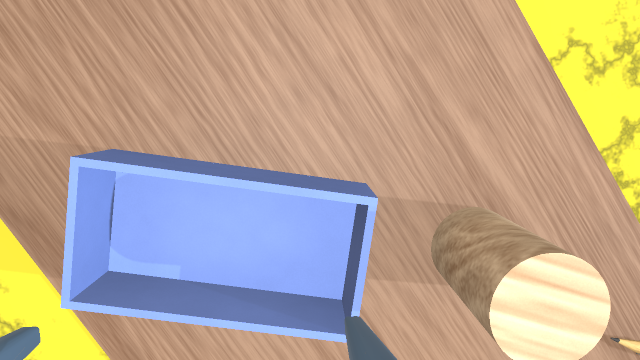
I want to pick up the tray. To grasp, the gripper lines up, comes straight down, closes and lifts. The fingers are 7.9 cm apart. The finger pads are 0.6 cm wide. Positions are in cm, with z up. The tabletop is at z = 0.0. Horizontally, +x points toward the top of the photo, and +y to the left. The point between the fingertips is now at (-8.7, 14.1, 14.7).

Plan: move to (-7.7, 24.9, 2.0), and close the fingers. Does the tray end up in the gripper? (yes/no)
yes
